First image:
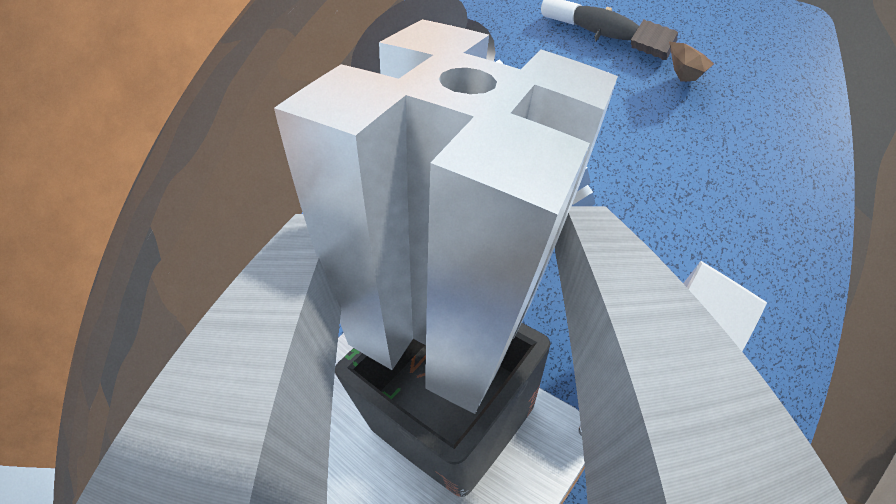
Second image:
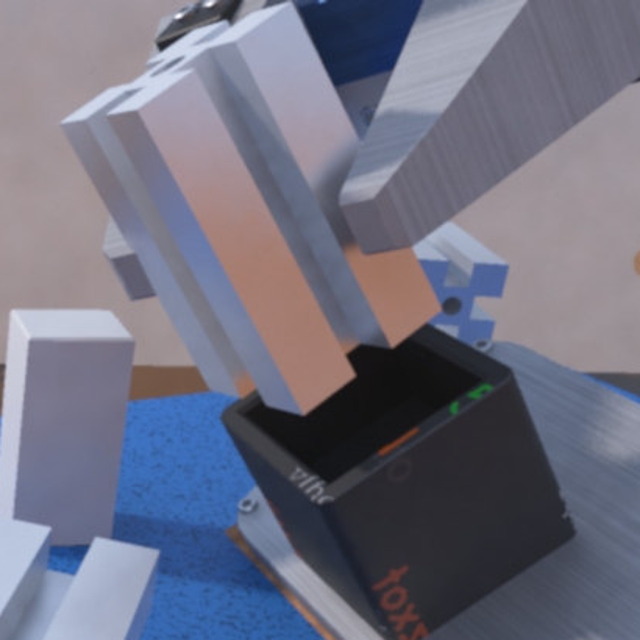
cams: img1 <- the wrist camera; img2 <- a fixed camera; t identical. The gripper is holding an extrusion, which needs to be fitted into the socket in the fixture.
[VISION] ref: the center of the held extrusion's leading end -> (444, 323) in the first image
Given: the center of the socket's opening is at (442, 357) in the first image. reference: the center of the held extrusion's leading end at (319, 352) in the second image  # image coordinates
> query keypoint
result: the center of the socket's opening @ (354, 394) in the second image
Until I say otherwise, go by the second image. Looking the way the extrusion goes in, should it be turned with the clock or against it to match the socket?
With it
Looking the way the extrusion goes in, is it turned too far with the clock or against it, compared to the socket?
Against it
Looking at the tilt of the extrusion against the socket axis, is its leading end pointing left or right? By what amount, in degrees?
1° right
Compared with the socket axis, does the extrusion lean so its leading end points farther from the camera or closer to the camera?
closer
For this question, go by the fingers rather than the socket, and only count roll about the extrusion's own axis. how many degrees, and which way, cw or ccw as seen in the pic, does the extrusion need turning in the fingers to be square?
29° ccw
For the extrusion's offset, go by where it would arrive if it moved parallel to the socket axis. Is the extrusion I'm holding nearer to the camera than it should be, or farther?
It's nearer than it should be.
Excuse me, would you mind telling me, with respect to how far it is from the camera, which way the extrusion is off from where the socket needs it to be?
Too near the camera
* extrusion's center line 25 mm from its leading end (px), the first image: (451, 252)
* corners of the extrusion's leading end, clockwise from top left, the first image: (419, 248), (532, 300), (474, 414), (348, 344)
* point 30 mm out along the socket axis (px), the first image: (428, 271)
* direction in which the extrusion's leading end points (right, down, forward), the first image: [-0.05, 0.61, 0.79]
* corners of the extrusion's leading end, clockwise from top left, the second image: (210, 390), (333, 298), (442, 309), (303, 415)
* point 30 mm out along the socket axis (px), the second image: (290, 262)
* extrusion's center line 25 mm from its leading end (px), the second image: (255, 231)
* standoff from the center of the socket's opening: 12 mm
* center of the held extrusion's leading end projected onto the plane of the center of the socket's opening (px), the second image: (344, 401)
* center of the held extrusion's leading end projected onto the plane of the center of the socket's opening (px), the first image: (447, 350)
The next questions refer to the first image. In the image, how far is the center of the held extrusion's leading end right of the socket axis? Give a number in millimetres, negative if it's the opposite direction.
2
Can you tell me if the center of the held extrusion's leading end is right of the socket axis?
yes
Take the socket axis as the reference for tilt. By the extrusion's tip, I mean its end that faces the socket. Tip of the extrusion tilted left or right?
Left
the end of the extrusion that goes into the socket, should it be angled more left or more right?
right
